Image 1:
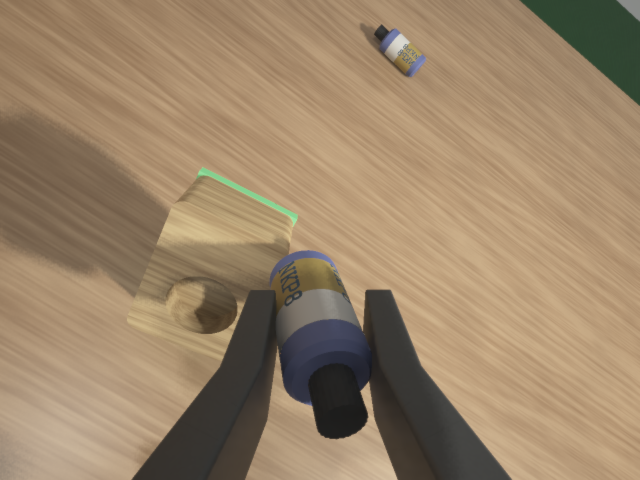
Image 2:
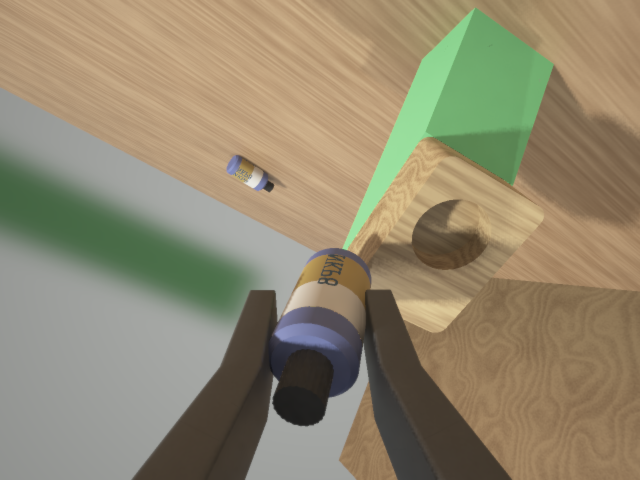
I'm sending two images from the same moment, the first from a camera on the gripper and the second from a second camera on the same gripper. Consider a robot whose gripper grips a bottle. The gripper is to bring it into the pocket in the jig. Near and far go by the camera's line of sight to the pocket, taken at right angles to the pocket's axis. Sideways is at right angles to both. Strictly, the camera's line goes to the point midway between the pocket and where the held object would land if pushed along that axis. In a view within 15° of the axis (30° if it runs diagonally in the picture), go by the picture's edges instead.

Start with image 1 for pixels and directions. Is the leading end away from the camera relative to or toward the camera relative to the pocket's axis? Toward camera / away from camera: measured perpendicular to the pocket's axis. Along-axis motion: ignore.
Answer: toward
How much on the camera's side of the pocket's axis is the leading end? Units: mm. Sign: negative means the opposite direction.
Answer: 25.8
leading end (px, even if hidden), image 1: (303, 276)
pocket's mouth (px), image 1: (201, 306)
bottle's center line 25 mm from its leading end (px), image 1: (315, 323)
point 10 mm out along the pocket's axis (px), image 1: (194, 323)
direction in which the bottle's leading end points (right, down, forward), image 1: [-0.19, -0.49, 0.85]
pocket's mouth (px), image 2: (451, 236)
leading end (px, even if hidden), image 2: (337, 276)
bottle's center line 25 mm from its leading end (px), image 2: (325, 317)
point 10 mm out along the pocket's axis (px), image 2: (460, 250)
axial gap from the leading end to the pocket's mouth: 2.1 mm
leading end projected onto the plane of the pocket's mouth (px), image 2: (337, 272)
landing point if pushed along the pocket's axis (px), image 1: (303, 273)
